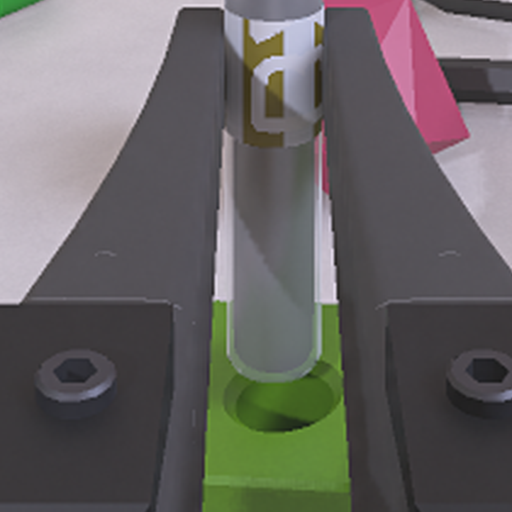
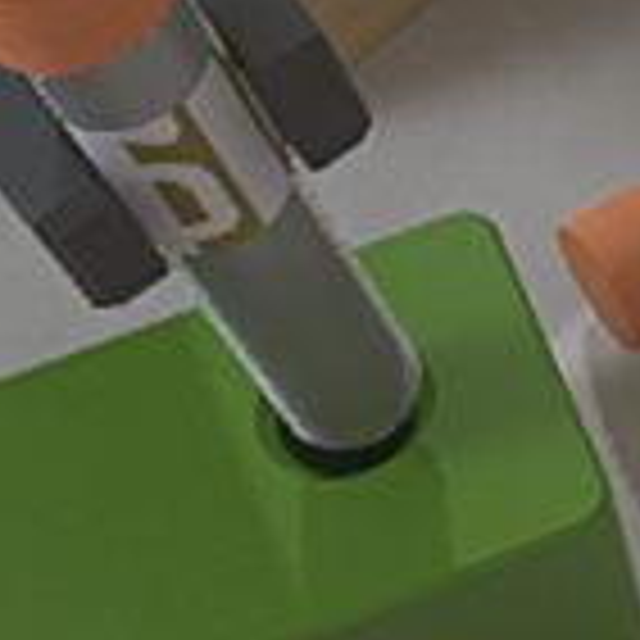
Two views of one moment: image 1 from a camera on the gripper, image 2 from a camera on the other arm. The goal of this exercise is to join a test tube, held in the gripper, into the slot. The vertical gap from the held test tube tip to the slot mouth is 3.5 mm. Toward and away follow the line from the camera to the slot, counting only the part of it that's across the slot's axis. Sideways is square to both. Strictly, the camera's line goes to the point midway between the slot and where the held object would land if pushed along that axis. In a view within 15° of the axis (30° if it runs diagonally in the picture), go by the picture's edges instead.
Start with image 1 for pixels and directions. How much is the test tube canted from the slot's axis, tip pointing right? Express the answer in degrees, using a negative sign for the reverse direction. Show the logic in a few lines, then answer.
Tip at (273,356)
30 mm back along its center line: (273,121)
If it were straight, that would be at (242,122)
The difference has a component of 31.4 px right
At about 8.74 px/mm, that's 31.4 / 8.74 = 3.6 mm
Its top leans asin(3.6 / 30) = 7° that way, so its tip points left
Final answer: -7
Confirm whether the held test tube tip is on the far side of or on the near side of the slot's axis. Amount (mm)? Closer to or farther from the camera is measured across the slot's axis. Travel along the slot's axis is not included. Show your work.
Image 1: tip at (273,356), slot at (283,392)
Image 2: tip at (355,391), slot at (345,404)
Let g be the gap along the axis, d the offset away from image 1's camera, and s the offset to the right in image 1
s ≈ -0.6 mm
In image 1 it looks 4.0 mm out along the axis: 0.82 g + 0.57 d = 4.0
In image 2 it looks 0.7 mm out along the axis: 0.58 g - 0.78 d - 0.22 s = 0.7
Solving: g = 3.5 mm, d = 1.9 mm
Final answer: far side, 1.9 mm
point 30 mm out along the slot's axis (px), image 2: (248,175)
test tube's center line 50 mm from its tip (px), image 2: (90,7)
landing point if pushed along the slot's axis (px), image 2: (365,415)
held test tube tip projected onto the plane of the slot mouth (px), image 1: (277,382)
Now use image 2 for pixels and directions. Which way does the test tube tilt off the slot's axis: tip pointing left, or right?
right
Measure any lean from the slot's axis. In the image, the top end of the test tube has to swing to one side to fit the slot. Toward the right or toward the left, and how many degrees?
Toward the right, 7°
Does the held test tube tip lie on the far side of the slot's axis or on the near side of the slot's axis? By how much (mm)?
near side, 1.7 mm
